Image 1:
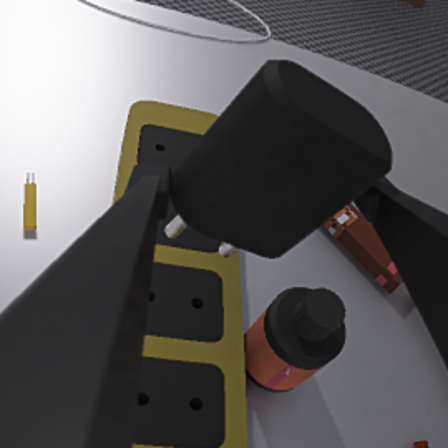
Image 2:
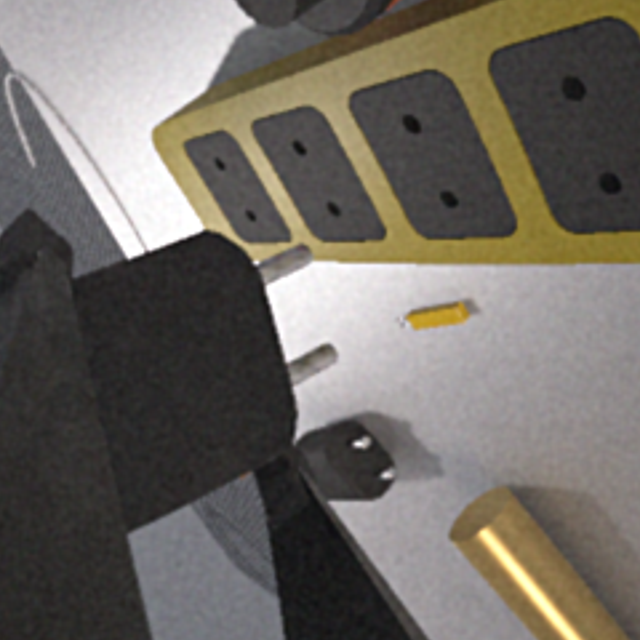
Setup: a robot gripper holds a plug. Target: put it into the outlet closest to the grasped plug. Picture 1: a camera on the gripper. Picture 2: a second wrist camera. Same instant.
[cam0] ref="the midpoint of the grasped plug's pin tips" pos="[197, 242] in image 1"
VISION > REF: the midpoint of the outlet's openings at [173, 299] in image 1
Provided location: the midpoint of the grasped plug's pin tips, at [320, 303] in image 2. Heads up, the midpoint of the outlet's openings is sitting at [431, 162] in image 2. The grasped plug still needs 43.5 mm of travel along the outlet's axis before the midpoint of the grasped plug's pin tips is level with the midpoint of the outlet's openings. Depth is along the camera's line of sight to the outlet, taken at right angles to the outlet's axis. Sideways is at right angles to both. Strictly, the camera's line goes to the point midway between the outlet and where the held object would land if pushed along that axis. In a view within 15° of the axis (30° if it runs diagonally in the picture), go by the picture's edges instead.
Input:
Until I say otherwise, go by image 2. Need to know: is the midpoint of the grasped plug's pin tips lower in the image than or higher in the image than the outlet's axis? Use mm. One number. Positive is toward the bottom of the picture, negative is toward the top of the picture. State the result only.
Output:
+3.7

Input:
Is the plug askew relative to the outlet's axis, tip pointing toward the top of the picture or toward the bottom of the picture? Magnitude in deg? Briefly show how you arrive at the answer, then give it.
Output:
Tip at [320, 303]
30 mm back along its center line: [178, 372]
If it were straight, that would be at [198, 416]
The difference has a component of 45.5 px toward the top of the picture
At about 6.09 px/mm, that's 45.5 / 6.09 = 7.5 mm
Its tail end leans asin(7.5 / 30) = 14° that way, so its tip points toward the bottom of the picture
So: Down, 14°

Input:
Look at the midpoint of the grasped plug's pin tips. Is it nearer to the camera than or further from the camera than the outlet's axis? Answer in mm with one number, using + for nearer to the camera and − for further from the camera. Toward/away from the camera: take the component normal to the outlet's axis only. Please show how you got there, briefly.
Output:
Image 2: tip at [320, 303], outlet at [431, 162]
Image 1: tip at [197, 242], outlet at [173, 299]
Let g be the gap along the axis, d the offset away from image 2's camera, and s the offset downward in image 2
s ≈ 3.7 mm
In image 2 it looks 31.3 mm out along the axis: 0.75 g + 0.66 d - 0.01 s = 31.3
In image 1 it looks -0.9 mm across the axis (right is positive): -0.75 d - 0.66 s = -0.9
Solving: g = 43.6 mm, d = -2.1 mm
So: +2.1

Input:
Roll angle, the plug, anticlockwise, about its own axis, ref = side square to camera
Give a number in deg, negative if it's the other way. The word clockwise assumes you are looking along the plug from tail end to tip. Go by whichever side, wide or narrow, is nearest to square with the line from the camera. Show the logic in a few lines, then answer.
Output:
Across its tip, its midline runs from [303, 242] to [334, 362]
Square to the camera, that would run from [291, 246] to [347, 361]
So it's rolled about 20° clockwise
So: -20
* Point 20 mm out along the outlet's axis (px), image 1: [186, 273]
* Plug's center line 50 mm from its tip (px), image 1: [307, 140]
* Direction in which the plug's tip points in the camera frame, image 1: [-0.51, 0.55, 0.66]
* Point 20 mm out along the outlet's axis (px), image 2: [378, 217]
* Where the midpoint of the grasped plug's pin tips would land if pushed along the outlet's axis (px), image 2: [447, 170]
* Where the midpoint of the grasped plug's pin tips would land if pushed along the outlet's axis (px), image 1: [166, 307]
